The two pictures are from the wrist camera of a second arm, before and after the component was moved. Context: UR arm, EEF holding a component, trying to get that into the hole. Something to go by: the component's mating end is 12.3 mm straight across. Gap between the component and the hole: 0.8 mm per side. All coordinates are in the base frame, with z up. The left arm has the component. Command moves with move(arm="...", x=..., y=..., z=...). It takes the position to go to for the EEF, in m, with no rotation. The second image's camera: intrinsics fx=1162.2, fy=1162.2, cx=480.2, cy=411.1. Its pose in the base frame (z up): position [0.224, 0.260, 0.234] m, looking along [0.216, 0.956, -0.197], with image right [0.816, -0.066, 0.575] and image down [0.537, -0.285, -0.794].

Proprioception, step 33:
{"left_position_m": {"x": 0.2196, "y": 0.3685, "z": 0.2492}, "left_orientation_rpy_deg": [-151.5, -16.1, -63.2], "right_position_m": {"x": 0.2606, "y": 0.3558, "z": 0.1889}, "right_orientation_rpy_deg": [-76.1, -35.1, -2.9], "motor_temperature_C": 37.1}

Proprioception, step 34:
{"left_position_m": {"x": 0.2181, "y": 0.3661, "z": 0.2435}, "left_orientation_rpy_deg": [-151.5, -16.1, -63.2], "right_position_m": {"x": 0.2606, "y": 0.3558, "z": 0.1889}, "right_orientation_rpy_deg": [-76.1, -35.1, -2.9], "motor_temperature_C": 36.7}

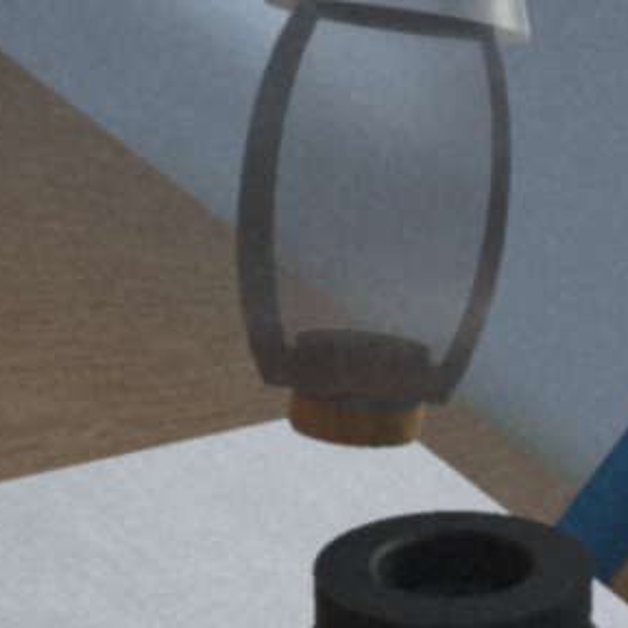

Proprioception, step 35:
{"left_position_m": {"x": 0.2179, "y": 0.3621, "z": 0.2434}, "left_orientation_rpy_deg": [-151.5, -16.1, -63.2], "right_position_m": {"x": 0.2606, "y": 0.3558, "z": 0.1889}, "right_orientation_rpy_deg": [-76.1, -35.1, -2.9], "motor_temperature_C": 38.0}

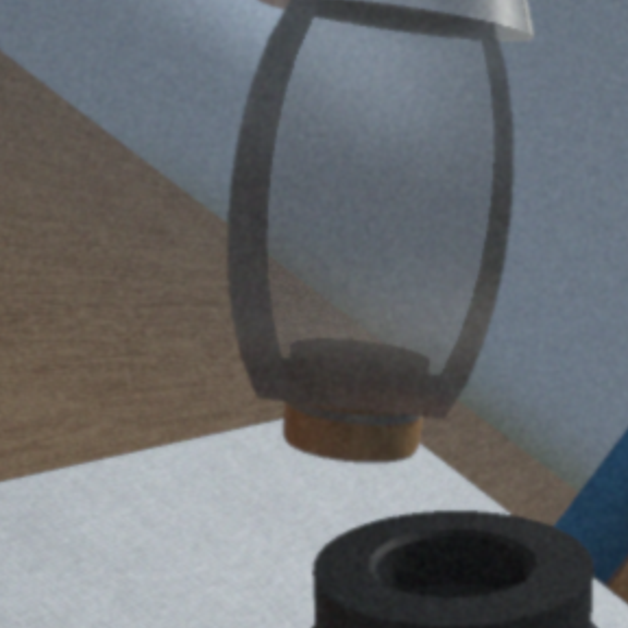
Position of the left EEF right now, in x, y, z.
{"x": 0.2179, "y": 0.3621, "z": 0.2434}
